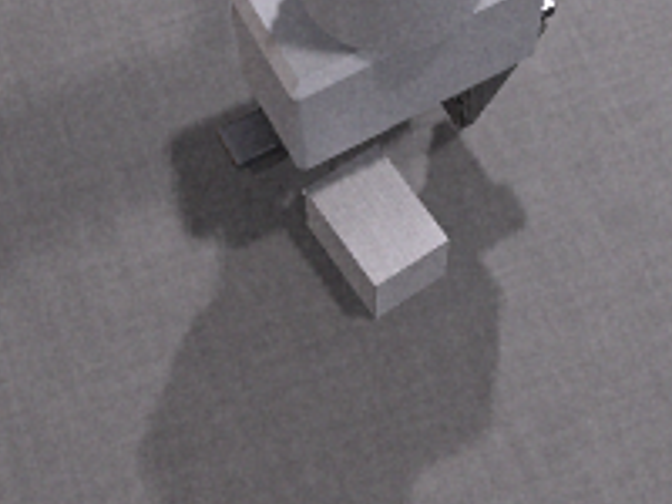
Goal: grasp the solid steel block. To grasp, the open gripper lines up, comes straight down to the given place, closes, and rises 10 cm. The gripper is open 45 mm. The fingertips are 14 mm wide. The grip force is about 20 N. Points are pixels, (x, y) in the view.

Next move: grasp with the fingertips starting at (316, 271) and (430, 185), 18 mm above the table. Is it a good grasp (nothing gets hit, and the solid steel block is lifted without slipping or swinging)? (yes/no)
yes
